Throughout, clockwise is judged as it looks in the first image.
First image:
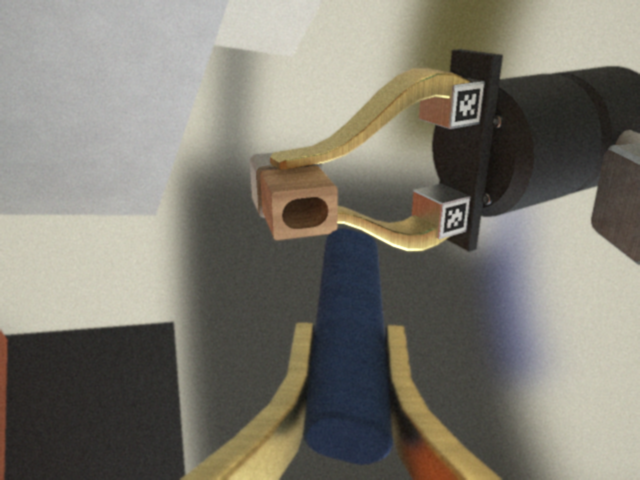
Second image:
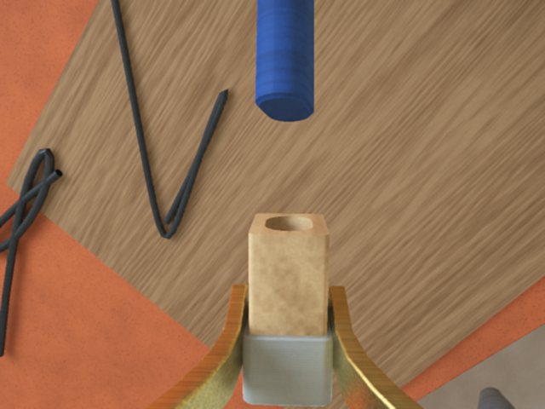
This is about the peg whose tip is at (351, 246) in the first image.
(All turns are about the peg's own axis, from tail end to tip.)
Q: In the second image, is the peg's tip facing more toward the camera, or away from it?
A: Toward

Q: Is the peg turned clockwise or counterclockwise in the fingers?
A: Clockwise
